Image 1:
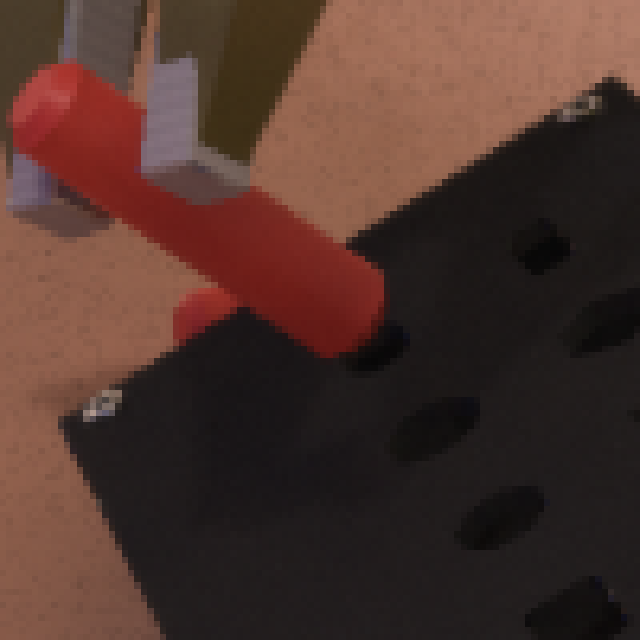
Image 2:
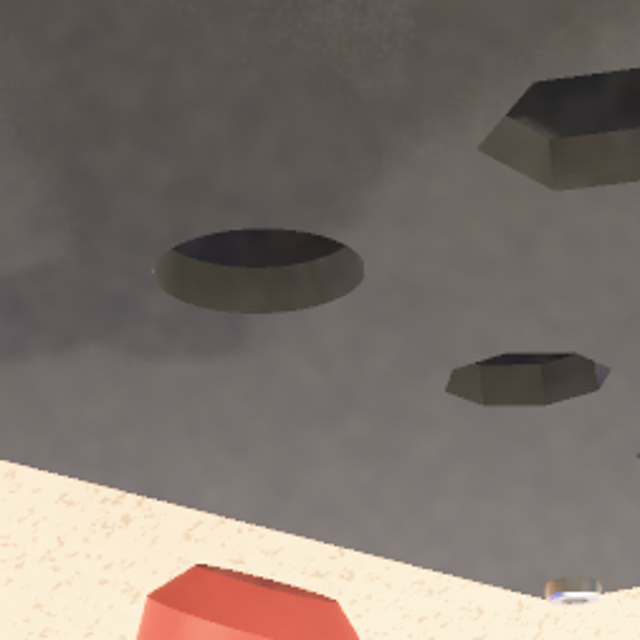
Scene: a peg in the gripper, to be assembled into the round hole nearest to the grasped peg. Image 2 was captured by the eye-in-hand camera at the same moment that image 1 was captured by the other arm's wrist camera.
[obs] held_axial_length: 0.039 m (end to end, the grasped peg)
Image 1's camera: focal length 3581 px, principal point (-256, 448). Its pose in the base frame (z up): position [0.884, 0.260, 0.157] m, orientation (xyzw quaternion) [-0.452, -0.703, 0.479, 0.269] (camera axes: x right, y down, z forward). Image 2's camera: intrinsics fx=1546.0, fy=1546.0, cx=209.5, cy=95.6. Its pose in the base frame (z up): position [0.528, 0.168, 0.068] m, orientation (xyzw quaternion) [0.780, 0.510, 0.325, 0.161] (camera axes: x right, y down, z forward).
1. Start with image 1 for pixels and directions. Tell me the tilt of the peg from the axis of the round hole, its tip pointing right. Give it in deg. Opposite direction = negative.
22

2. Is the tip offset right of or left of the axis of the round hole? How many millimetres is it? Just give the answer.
left, 0.5 mm

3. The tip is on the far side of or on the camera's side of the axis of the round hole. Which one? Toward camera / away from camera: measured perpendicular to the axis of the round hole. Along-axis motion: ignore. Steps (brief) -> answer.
Image 1: tip at (363, 322), round hole at (433, 428)
Image 2: tip at (266, 582), round hole at (259, 273)
Let g be the gap along the axis, d the offset away from image 1's camera, and s the offset to the right in image 1
s ≈ -0.5 mm
In image 1 it looks 11.7 mm out along the axis: 0.88 g + 0.48 d = 11.7
In image 2 it looks 12.9 mm out along the axis: 0.92 g - 0.3 d - 0.26 s = 12.9
Solving: g = 13.7 mm, d = -0.7 mm
Answer: camera's side

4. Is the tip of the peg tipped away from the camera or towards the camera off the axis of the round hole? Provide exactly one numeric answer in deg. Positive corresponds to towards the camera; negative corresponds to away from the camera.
-2
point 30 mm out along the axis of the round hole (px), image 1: (282, 179)
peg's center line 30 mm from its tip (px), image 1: (113, 152)
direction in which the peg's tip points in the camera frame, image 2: [0.24, -0.94, 0.22]
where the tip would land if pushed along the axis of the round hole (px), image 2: (260, 280)
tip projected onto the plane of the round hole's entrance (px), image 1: (430, 434)

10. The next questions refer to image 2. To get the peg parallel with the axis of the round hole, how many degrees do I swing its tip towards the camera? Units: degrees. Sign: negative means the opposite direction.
-16

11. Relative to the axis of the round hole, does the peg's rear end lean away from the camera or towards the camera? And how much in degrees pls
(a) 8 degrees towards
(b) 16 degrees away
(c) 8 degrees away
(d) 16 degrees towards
b

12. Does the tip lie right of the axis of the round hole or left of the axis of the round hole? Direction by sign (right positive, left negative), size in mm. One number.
0.1
